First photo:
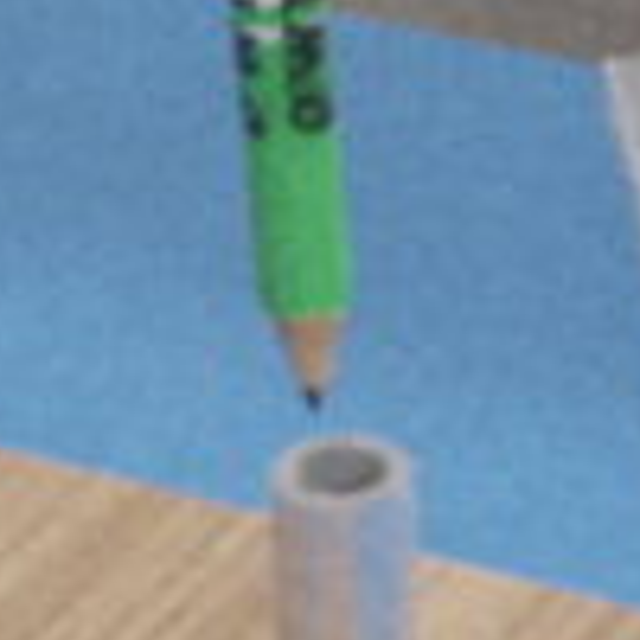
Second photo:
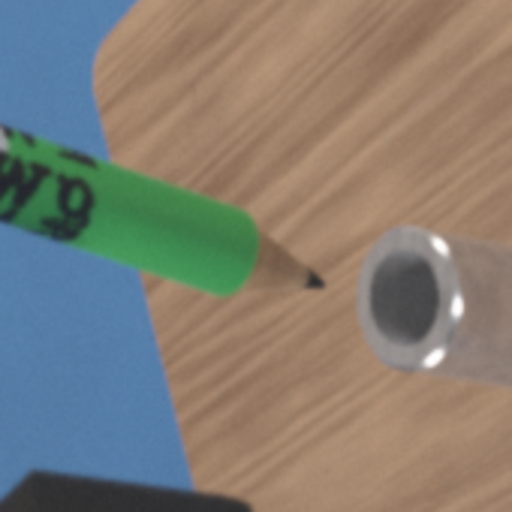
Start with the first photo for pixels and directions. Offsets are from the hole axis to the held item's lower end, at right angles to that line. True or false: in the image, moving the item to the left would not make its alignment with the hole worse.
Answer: False
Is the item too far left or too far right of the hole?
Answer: left
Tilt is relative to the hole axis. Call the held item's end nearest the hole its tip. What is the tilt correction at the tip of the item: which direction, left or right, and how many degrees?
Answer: Left, 4°
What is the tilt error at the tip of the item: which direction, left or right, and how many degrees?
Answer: Right, 4°
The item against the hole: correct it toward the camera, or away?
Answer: away
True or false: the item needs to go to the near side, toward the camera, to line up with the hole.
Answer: False
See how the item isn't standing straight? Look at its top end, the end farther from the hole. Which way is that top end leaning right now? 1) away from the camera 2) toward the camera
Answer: 1
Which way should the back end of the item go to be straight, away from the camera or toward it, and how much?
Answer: Toward the camera, 7 degrees.
